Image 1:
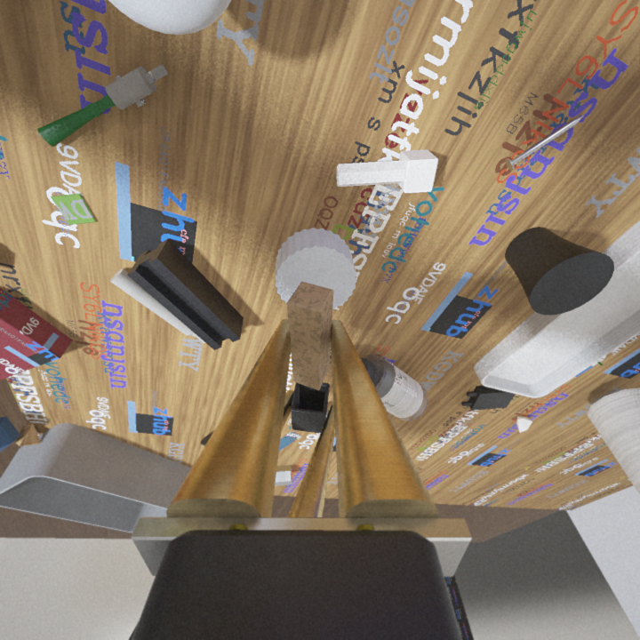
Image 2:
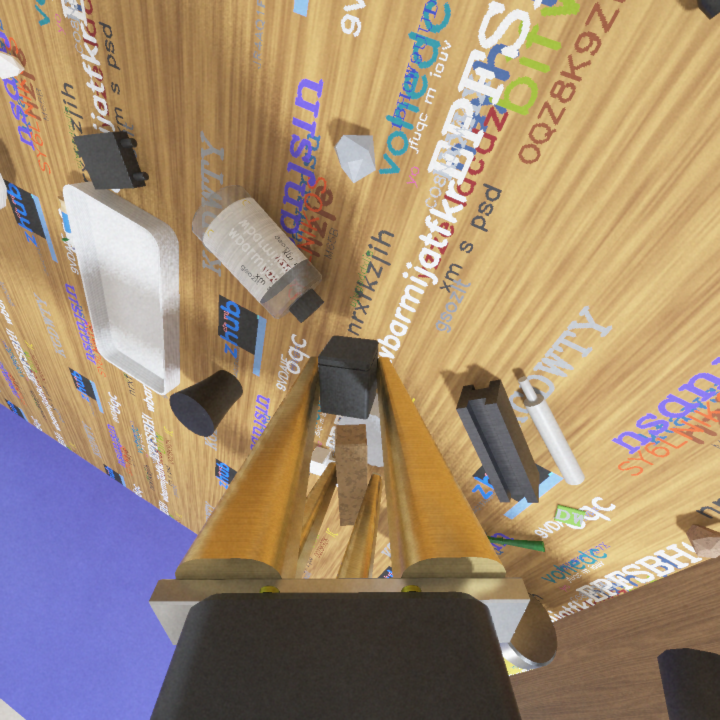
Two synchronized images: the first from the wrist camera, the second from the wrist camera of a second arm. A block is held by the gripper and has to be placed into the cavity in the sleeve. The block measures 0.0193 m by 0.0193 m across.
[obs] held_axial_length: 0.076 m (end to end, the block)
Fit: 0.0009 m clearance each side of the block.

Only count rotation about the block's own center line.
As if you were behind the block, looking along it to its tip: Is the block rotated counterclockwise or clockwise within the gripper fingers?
Clockwise

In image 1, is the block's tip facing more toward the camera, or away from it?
Away

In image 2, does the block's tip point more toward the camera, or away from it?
Toward
